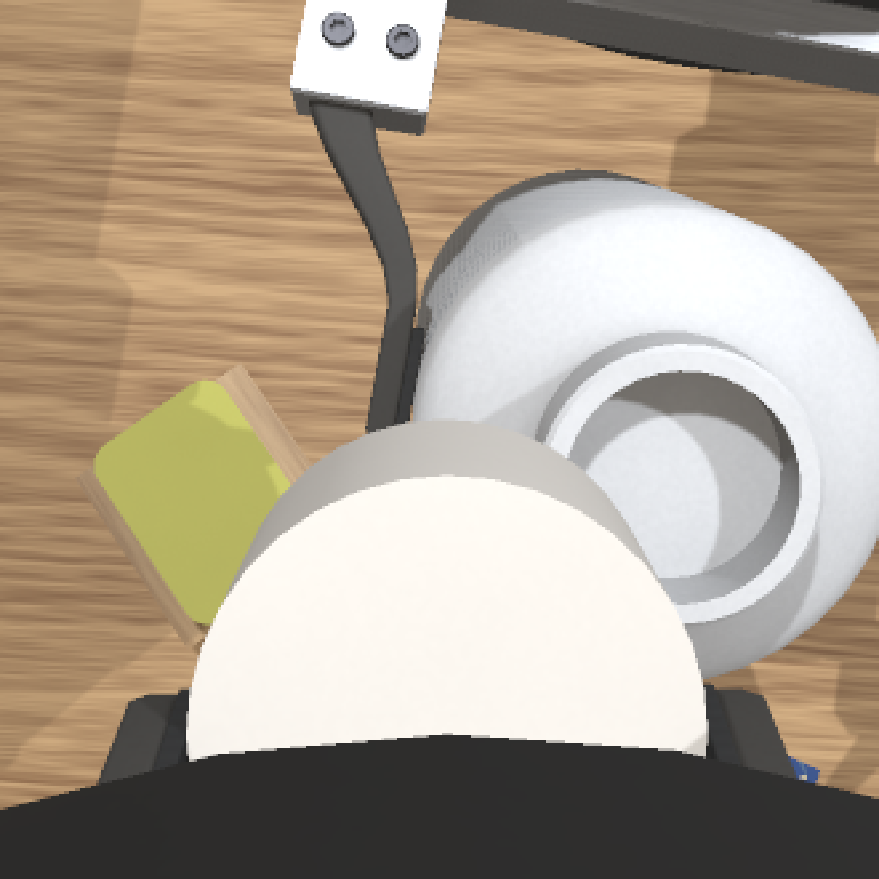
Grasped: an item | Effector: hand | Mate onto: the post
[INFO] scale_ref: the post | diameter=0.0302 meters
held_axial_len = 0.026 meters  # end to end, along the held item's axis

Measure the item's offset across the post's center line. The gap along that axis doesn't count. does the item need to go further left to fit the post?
no
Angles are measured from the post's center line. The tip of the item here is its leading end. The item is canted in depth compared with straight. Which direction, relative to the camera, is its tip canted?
Away from the camera
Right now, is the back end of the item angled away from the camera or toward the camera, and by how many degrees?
Toward the camera, 3 degrees
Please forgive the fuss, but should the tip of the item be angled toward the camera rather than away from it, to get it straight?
Yes
